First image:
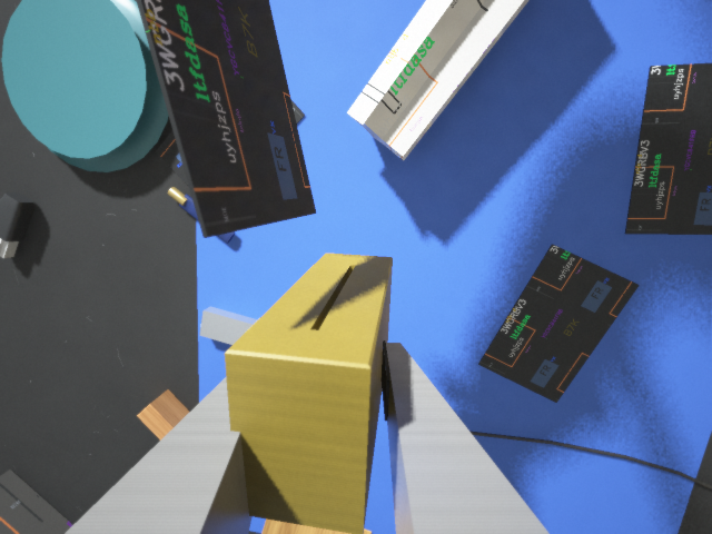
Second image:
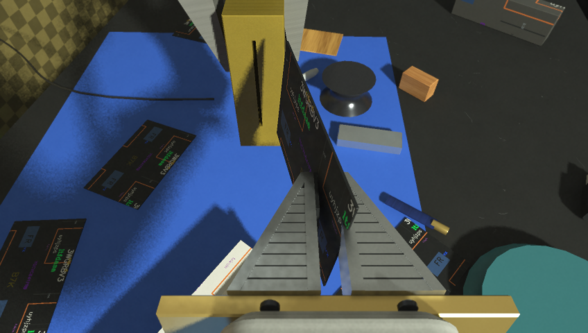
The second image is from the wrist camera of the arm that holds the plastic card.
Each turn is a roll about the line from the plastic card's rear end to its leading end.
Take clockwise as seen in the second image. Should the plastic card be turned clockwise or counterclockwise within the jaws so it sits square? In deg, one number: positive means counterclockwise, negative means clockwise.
7
